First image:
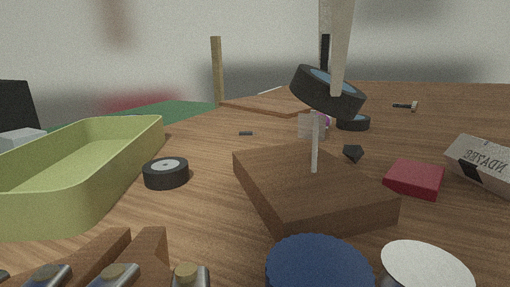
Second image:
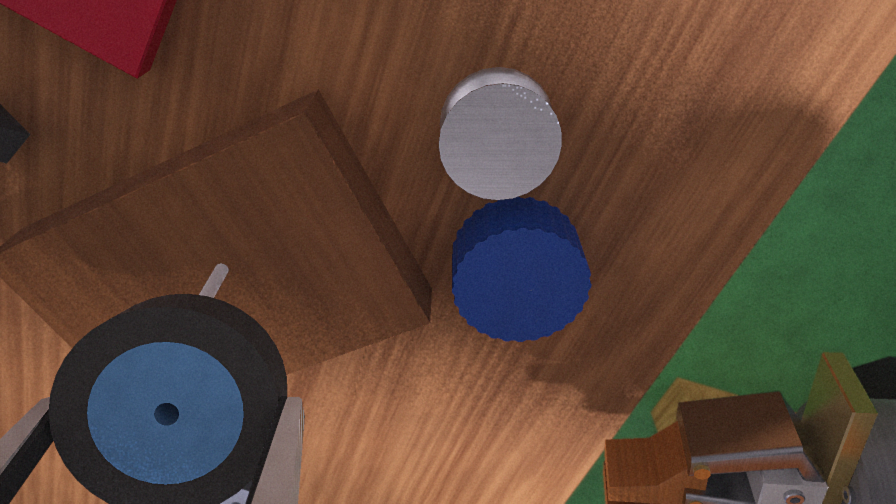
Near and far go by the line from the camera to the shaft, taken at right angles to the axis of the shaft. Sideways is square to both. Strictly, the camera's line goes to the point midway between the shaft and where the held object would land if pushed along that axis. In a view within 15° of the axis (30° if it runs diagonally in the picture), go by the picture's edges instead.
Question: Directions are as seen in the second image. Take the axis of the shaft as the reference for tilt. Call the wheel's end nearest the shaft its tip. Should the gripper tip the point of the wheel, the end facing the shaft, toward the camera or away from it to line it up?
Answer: Toward the camera
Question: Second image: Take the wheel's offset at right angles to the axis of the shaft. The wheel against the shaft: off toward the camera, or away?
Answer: toward the camera
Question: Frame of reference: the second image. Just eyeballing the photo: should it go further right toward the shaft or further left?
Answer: It should go further left.
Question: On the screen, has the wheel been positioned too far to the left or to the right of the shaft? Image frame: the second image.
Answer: It has been positioned too far to the right.
